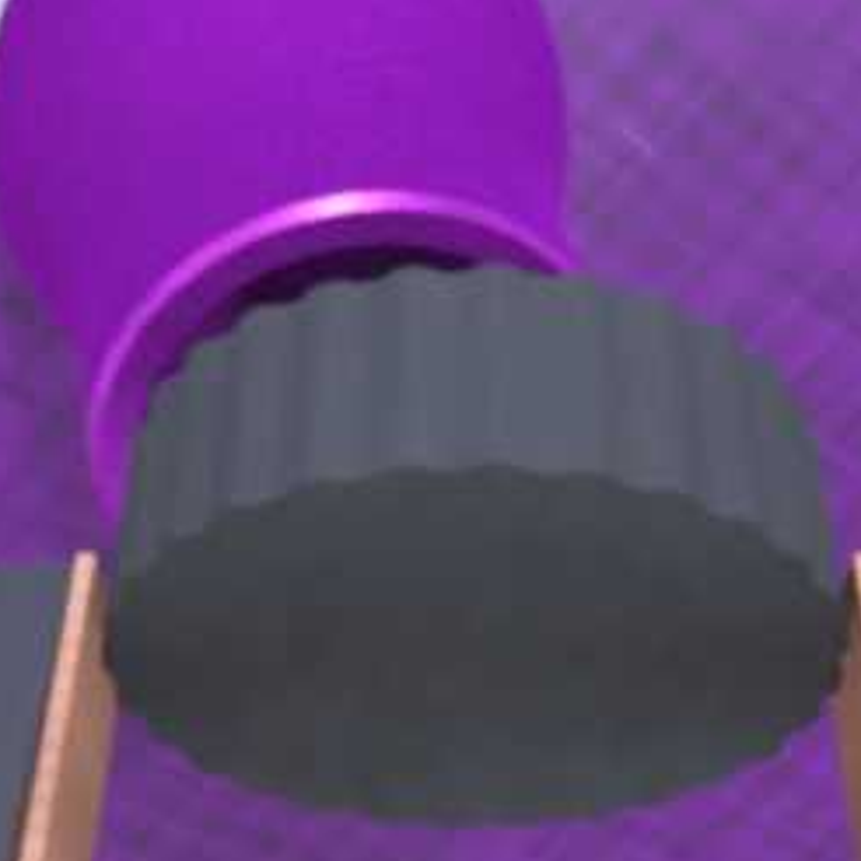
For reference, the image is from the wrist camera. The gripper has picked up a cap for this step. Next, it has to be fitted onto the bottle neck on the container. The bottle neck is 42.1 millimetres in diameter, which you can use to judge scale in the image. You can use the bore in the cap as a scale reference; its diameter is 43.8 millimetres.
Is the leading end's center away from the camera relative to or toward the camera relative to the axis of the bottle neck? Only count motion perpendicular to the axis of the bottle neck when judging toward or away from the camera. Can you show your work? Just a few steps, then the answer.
Leading end at (475, 487), bottle neck at (364, 433)
Gap along the axis ≈ 12.1 mm
Pushed straight on, it lands at (440, 388)
Its miss has a component of 20.2 px toward the camera
Scale that way ≈ 10.18 px/mm
Offset = 20.2 / 10.18 = 2.0 mm
So: toward
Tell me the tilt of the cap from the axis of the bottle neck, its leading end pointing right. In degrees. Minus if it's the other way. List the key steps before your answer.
Leading end at (475, 487)
10 mm back along its center line: (475, 613)
If it were straight, that would be at (508, 583)
The difference has a component of 40.3 px left
At about 14.99 px/mm, that's 40.3 / 14.99 = 2.7 mm
Its tail end leans asin(2.7 / 10) = 16° that way, so its leading end points right
So: 16
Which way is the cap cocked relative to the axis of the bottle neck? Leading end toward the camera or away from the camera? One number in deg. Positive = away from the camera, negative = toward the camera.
-14
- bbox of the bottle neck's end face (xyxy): [100, 210, 612, 629]
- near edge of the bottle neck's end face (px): (295, 223)
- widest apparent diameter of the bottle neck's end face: 521 px
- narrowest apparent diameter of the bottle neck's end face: 409 px
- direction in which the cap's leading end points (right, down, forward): [0.00, -0.72, 0.70]
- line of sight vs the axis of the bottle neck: 39 degrees
